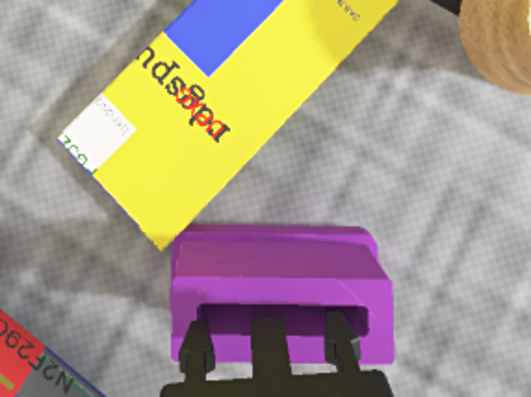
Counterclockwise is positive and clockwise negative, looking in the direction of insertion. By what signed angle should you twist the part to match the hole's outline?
-4.7°
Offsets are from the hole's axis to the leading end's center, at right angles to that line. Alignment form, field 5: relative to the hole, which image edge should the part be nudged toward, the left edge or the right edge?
Right edge
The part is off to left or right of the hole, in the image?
Left
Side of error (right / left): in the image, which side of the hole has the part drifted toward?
Left
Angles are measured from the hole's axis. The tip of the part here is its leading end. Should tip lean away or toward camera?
away
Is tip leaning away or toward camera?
toward
